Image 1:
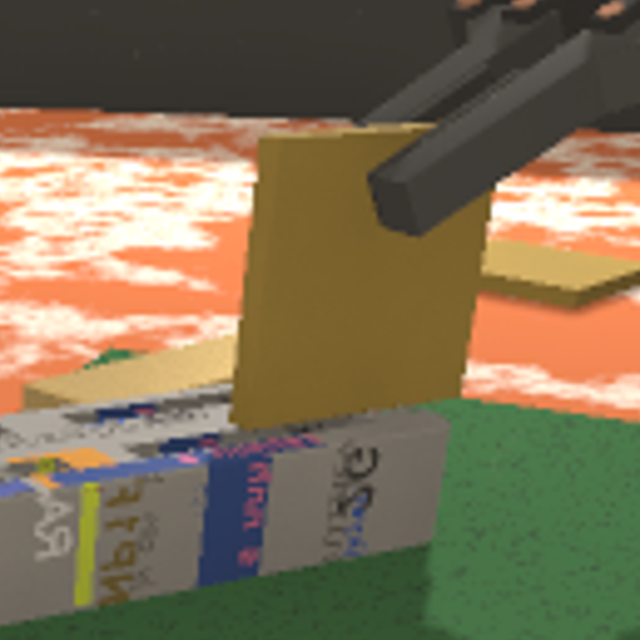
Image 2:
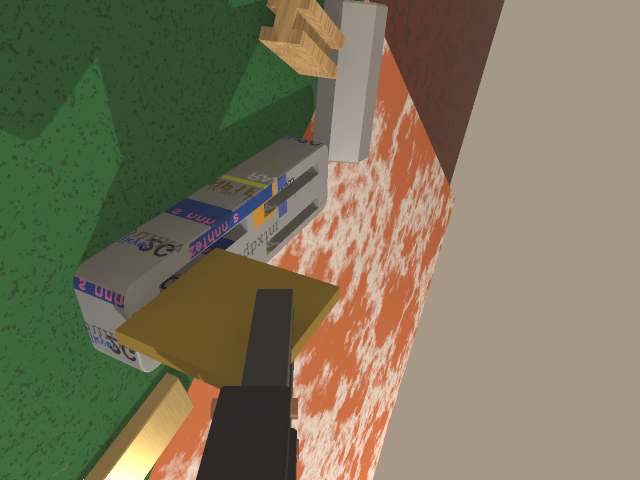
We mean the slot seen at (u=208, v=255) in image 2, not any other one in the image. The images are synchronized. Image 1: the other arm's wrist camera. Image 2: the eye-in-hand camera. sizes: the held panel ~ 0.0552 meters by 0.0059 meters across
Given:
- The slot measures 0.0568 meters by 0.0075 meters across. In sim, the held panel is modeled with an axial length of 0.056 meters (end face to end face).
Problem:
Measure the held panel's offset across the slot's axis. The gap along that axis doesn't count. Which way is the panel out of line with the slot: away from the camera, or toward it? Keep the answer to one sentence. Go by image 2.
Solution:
It is out of line toward the camera.
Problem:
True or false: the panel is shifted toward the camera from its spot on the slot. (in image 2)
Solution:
True
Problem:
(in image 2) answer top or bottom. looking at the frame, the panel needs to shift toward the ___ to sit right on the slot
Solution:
top
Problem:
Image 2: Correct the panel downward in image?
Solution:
No
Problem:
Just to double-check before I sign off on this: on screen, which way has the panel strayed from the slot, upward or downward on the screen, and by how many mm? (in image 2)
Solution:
Downward, 17.4 mm
